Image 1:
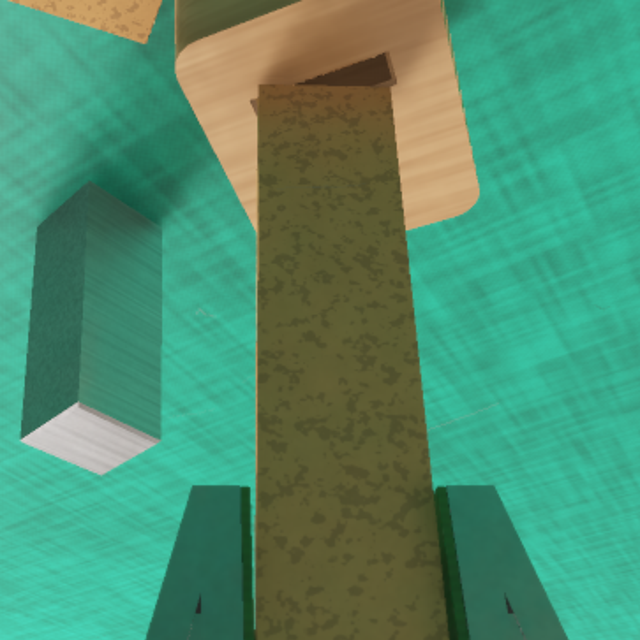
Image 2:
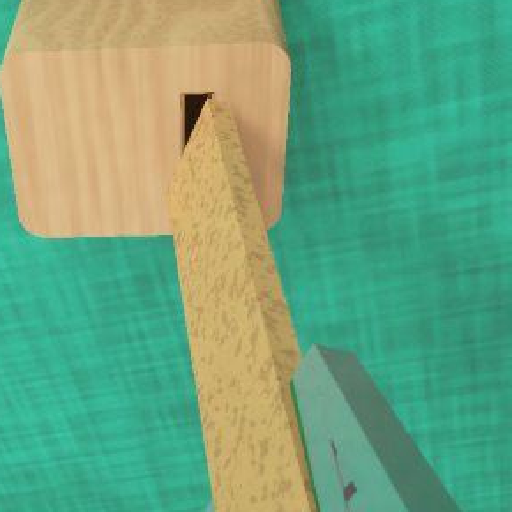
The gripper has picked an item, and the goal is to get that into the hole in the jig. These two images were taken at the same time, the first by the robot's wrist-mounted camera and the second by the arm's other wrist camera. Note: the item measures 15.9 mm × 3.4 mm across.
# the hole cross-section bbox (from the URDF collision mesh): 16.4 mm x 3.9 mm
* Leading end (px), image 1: [322, 97]
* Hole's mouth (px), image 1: [322, 92]
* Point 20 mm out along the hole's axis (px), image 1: [335, 215]
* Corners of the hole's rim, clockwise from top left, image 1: [254, 101], [385, 56], [392, 82], [265, 125]
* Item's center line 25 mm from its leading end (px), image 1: [330, 241]
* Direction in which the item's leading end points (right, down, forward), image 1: [0.03, -0.86, 0.51]
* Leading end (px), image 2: [196, 149]
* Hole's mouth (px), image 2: [198, 147]
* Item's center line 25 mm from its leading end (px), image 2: [217, 247]
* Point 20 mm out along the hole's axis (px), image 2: [200, 225]
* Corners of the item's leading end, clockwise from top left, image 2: [207, 97], [229, 104], [187, 196], [165, 190]
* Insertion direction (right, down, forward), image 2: [0.07, -0.66, 0.75]
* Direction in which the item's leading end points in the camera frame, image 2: [-0.02, -0.64, 0.77]
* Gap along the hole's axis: 0.6 mm
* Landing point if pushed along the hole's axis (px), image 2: [196, 146]
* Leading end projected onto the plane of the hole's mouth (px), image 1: [322, 93]

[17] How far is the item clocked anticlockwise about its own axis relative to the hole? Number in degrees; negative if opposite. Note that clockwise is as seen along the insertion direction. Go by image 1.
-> -23

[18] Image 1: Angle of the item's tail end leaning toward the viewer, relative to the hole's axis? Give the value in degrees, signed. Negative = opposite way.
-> 5

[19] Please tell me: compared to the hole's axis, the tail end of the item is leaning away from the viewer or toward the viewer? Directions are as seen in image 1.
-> Toward

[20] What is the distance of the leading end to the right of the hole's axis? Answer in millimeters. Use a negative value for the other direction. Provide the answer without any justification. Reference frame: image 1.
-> -0.1

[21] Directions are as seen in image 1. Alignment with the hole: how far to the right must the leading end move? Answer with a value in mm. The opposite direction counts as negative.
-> 0.1

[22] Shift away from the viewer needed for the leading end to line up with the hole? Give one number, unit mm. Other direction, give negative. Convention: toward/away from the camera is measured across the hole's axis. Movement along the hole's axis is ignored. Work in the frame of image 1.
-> -0.2

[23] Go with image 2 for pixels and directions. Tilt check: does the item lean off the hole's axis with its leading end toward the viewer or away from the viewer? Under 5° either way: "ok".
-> ok

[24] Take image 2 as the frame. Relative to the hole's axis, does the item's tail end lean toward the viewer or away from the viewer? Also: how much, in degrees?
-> 1° toward
